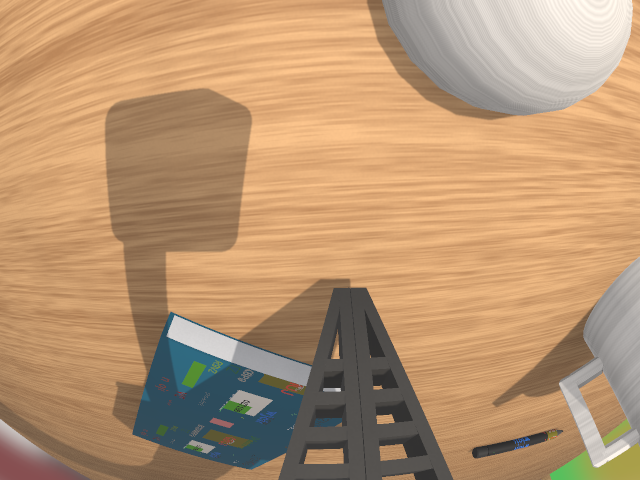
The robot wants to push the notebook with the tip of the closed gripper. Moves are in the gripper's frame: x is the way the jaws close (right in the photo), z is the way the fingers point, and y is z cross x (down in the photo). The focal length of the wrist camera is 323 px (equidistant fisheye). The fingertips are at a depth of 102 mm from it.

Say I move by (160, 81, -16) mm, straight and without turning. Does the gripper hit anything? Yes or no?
Yes

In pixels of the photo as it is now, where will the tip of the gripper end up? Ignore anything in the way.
(580, 369)

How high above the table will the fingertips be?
9 mm
